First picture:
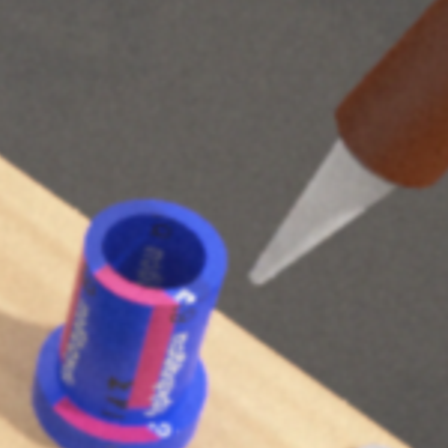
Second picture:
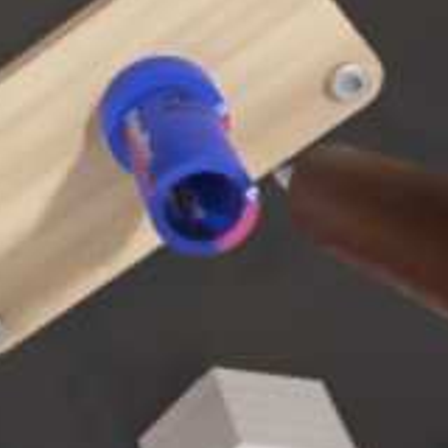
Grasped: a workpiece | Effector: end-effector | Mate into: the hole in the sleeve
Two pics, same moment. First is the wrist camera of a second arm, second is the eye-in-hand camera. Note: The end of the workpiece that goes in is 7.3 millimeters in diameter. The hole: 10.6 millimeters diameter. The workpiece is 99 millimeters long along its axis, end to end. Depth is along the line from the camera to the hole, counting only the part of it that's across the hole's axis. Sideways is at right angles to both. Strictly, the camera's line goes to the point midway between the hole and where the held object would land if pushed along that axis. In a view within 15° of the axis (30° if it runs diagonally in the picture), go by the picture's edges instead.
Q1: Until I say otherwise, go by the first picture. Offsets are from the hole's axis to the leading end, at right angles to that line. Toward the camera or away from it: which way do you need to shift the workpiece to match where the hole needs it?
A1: Away
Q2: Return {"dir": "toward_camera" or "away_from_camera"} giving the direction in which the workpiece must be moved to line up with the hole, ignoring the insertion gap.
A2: {"dir": "away_from_camera"}
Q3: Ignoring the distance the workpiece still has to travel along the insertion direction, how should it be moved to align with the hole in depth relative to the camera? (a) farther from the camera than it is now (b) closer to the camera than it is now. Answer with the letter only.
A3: a
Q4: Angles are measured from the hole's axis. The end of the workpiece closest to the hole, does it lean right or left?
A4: It leans left.
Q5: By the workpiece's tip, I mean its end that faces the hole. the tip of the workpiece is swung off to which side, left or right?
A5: left
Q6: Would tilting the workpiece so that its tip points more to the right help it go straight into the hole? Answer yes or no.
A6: yes
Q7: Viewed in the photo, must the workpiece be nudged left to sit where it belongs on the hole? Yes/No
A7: Yes
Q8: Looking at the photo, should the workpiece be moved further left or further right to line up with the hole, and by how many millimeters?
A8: Further left, 10.2 mm
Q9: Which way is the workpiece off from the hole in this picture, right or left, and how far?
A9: Right, 10.2 mm
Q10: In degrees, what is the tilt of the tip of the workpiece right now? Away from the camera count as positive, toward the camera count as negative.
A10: -11°
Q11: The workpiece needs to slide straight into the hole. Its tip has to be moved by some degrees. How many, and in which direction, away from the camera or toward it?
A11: 11 degrees, away from the camera.
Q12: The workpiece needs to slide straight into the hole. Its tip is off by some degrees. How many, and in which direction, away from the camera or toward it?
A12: 11 degrees, toward the camera.
